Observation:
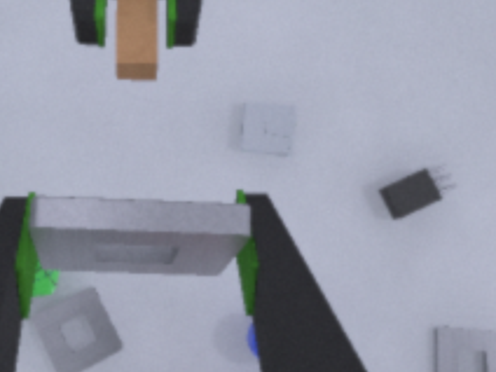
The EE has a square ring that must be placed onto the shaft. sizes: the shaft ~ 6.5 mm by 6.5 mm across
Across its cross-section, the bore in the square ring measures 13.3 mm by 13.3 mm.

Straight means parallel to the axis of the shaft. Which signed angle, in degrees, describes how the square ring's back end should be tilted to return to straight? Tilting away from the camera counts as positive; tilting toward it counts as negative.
+2°

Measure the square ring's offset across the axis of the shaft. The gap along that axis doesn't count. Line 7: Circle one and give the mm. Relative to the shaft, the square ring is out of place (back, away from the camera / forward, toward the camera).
Back, away from the camera, 15.5 mm

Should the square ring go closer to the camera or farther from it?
Closer
